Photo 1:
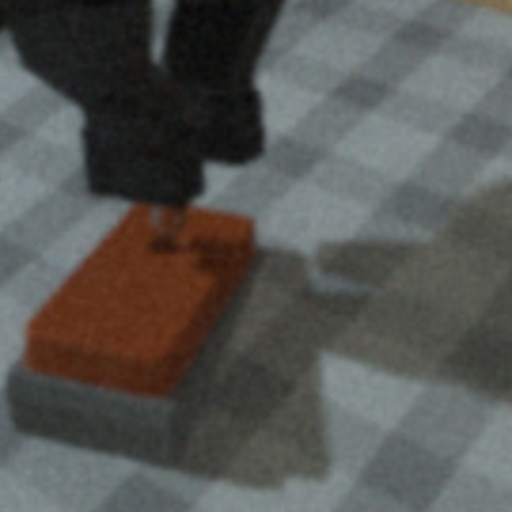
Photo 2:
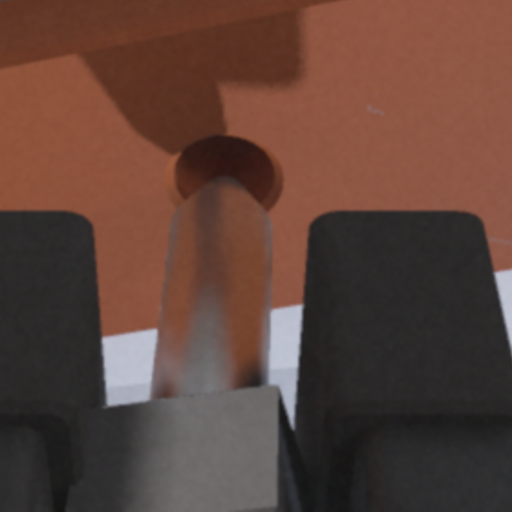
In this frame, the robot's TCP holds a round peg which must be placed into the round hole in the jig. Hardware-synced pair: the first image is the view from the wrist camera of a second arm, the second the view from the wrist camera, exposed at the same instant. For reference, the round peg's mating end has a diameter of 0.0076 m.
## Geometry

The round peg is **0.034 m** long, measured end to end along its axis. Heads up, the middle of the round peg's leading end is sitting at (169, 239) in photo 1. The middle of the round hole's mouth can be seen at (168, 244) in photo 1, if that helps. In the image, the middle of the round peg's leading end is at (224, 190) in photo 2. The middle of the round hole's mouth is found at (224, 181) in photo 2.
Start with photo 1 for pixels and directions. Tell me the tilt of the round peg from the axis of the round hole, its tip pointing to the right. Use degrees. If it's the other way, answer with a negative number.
-1
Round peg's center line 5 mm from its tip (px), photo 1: (169, 218)
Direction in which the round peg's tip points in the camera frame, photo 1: [-0.04, 0.92, 0.39]
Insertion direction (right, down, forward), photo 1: [-0.03, 0.90, 0.43]
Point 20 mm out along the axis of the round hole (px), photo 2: (220, 377)
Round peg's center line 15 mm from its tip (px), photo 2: (213, 335)
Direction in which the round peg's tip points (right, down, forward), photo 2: [0.06, -0.54, 0.84]
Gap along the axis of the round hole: 1 mm
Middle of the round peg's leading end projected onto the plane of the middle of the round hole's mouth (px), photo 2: (224, 179)
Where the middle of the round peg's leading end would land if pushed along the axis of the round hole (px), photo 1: (169, 245)
